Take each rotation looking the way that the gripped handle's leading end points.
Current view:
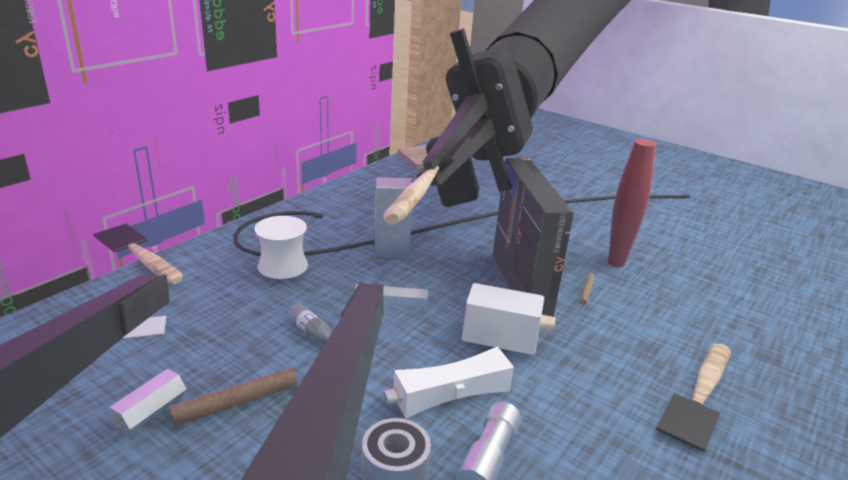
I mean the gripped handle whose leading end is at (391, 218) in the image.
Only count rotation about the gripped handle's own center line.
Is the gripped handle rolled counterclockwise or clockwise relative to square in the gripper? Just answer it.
Clockwise
